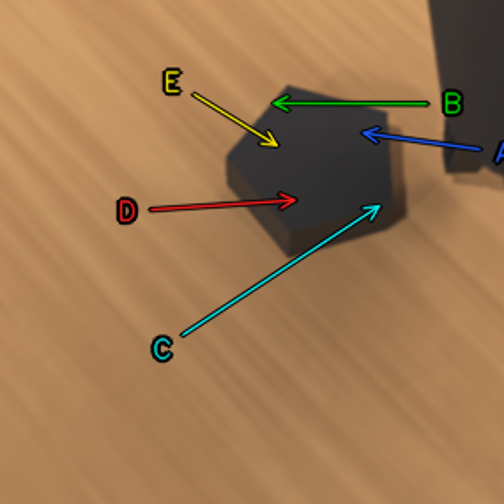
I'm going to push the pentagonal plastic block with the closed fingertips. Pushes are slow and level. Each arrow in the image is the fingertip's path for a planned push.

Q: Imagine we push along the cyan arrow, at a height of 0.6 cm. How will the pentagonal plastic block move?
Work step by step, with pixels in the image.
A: The push goes from (182, 335) to (378, 206).
In the image, it goes mostly right.
The center of mass is at (315, 170).
The push's line passes below the center of mass.
Pushing right, below the center of mass, turns it counterclockwise.
Answer: It slides, and turns counterclockwise by about 45° (seen from above).
